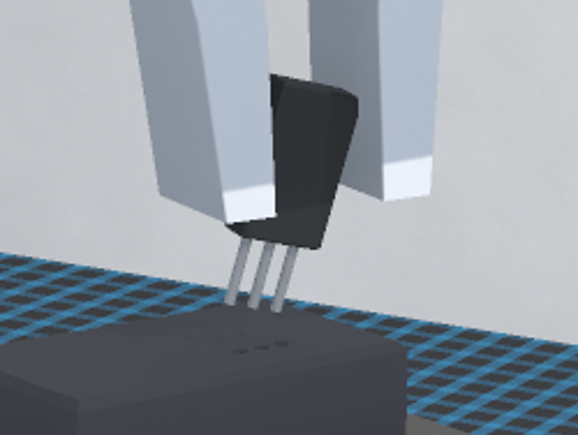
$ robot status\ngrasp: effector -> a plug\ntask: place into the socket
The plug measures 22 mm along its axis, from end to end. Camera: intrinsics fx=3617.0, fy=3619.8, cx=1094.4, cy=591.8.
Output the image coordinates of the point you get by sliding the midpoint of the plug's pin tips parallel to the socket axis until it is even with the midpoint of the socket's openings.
(251,355)
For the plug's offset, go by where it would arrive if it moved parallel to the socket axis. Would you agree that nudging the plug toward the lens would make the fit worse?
Yes
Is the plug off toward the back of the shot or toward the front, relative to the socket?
Toward the front
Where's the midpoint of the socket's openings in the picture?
(261,347)
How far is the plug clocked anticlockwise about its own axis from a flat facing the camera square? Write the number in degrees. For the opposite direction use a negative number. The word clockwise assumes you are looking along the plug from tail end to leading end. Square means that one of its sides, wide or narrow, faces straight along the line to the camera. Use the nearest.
32
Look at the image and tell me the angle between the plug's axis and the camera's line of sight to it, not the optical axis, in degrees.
78°
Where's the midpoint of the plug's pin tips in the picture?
(252,307)
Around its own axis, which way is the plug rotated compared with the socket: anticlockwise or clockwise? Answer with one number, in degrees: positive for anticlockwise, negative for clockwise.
-12
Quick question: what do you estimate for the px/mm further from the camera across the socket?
2.7
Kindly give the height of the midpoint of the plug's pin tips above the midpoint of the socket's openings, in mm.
5 mm
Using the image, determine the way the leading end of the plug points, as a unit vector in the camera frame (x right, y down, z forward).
[-0.32, 0.92, 0.21]
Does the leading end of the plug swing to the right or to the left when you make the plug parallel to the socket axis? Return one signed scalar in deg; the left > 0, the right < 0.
-14
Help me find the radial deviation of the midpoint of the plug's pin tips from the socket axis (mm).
3 mm
